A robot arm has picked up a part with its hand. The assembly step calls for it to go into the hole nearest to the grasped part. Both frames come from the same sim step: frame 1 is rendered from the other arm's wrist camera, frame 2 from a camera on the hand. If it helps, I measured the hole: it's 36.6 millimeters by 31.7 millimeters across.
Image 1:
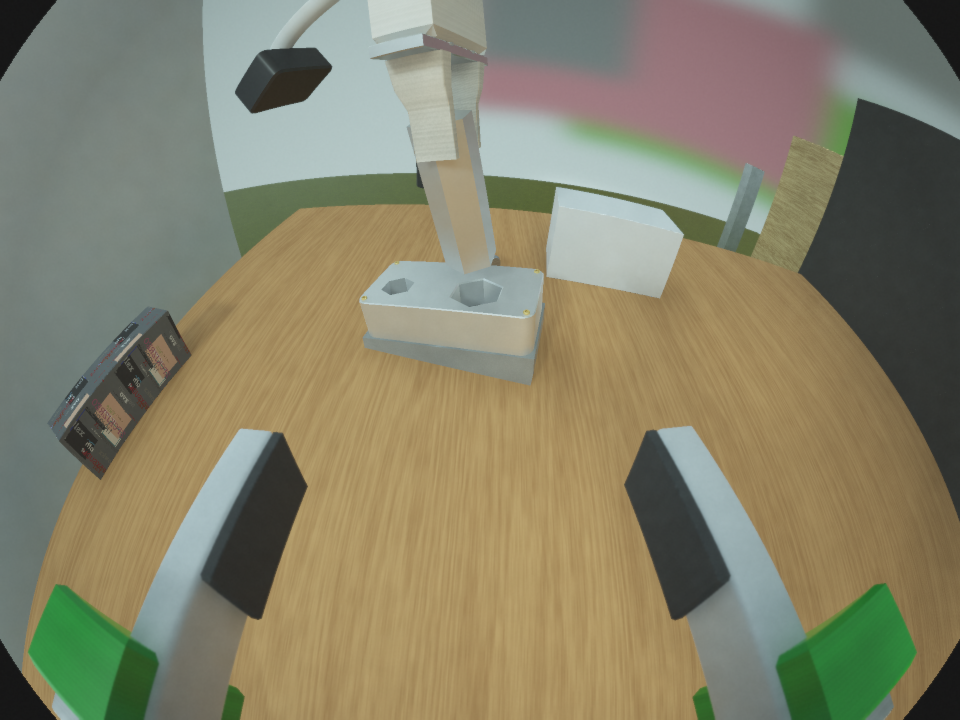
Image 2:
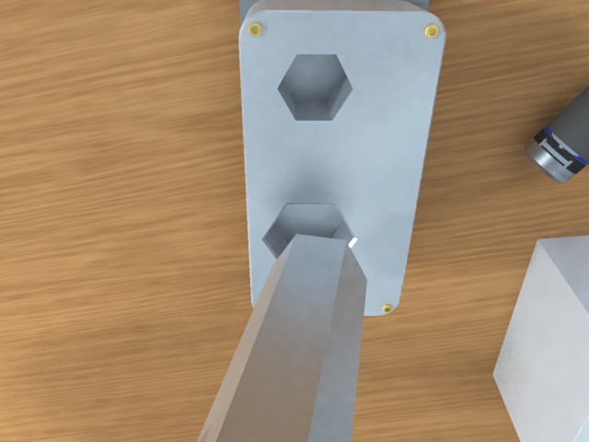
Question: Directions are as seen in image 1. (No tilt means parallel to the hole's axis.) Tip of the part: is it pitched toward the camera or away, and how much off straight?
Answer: Away, 11°

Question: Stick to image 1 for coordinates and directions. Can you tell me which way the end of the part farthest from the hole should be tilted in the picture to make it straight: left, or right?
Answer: Right

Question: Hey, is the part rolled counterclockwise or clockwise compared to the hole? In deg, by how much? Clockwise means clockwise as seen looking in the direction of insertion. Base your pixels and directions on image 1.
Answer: clockwise, 1°

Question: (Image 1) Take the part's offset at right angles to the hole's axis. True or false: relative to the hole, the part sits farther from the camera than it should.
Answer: True

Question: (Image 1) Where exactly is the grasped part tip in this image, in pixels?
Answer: (471, 257)

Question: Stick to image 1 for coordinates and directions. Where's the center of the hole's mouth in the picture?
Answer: (476, 291)

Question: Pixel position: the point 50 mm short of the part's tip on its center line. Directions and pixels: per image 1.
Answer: (456, 190)

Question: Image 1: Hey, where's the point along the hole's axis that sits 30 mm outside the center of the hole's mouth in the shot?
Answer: (474, 252)

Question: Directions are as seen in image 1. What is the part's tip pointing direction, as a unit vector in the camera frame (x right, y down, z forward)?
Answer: [0.16, 0.58, 0.80]

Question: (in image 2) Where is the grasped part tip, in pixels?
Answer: (318, 272)

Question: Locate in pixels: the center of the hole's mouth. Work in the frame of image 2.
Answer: (309, 239)

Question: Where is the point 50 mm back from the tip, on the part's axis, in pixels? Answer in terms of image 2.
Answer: (290, 381)

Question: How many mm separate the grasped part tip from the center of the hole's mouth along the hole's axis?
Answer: 25.2 mm

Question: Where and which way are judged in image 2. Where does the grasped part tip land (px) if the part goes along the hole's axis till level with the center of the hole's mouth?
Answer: (314, 234)

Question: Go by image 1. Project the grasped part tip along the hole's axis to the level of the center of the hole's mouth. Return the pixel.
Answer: (473, 290)

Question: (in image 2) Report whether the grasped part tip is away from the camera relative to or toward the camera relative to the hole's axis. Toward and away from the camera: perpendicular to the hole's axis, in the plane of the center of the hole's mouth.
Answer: toward

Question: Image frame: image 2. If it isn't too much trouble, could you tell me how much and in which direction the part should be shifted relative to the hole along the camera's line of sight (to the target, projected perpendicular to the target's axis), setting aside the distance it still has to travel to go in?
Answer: 2.3 mm away from the camera
